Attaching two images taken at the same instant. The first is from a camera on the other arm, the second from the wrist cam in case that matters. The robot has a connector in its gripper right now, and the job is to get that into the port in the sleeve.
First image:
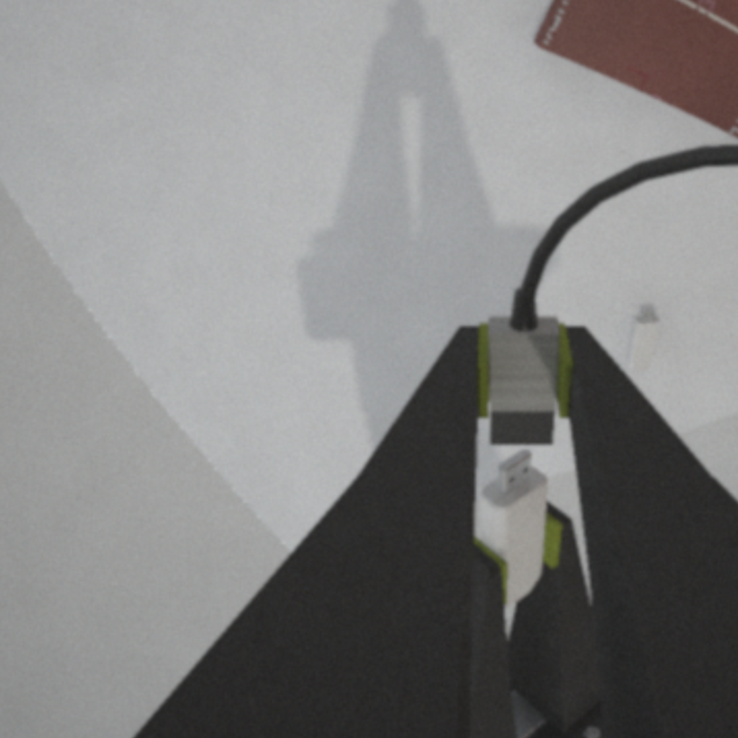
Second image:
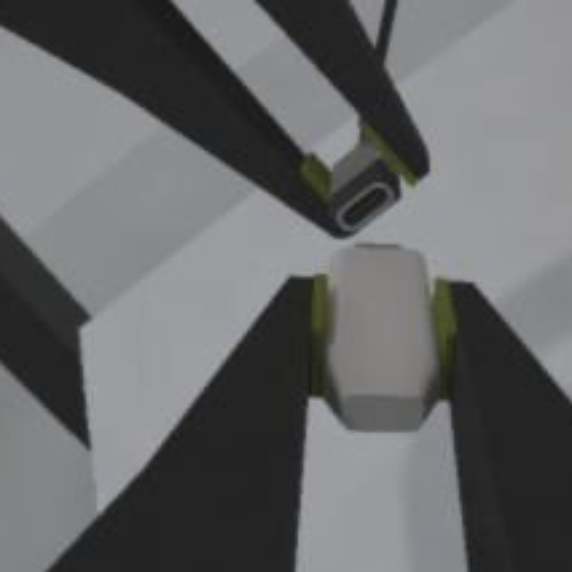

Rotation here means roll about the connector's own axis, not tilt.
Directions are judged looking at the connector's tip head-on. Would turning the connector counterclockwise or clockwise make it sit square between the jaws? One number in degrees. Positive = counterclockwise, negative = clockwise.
0
